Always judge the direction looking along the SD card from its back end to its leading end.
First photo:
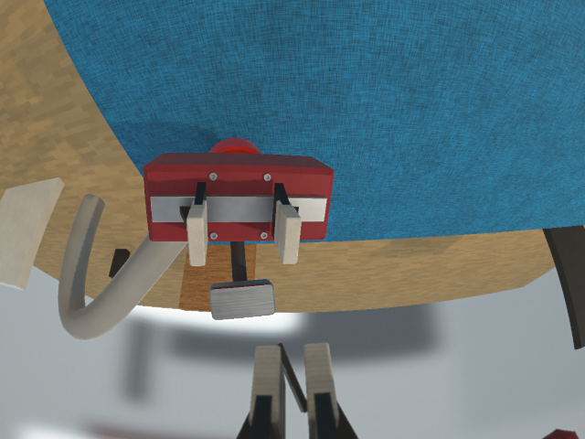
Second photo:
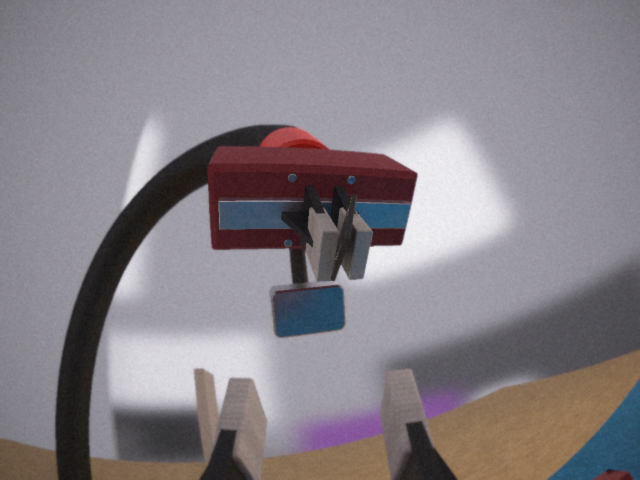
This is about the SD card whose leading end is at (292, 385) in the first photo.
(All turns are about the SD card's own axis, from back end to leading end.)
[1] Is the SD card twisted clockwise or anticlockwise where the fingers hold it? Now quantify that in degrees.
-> 20° anticlockwise

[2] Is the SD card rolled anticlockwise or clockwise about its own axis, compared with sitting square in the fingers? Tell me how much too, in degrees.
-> 20° anticlockwise
